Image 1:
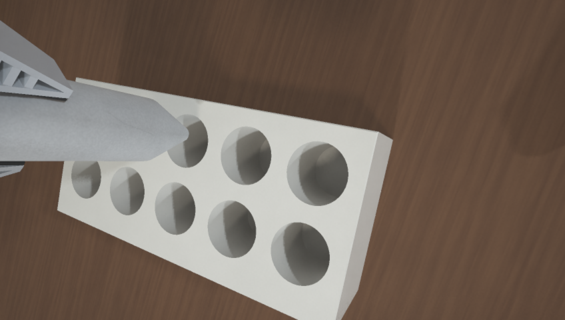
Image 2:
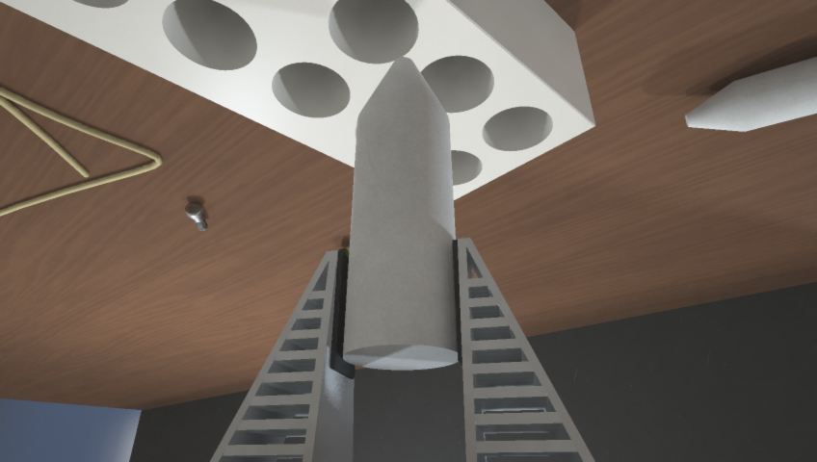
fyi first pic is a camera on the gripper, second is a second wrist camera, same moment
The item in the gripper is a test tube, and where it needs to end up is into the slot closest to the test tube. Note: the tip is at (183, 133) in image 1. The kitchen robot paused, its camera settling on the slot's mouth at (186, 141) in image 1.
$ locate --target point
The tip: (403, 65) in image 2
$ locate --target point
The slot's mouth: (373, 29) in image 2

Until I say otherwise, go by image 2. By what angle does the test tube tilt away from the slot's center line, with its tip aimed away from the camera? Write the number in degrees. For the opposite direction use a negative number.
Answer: 0
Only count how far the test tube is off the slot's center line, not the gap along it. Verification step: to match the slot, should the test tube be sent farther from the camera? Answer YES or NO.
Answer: NO
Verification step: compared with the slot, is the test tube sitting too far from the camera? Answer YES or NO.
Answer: YES
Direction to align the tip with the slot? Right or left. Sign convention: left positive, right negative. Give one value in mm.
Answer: 9.9
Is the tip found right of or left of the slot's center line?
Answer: right
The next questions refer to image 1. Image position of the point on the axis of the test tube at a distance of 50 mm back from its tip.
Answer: (87, 123)
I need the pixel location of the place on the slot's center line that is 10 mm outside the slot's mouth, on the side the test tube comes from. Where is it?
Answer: (173, 139)
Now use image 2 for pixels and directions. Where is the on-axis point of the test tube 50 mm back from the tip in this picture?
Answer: (403, 199)
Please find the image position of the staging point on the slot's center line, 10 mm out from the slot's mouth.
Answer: (372, 51)
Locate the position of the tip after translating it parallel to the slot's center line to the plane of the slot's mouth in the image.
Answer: (403, 35)
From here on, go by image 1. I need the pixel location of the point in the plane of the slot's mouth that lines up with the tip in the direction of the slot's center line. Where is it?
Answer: (200, 135)
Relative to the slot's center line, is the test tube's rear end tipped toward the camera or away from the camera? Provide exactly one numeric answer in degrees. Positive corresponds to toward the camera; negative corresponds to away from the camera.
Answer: 0
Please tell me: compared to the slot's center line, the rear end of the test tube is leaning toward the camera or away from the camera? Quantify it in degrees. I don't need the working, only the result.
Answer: 0 degrees
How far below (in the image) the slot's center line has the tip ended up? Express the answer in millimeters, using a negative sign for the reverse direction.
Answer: -3.5
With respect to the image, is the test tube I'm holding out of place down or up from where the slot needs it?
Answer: up
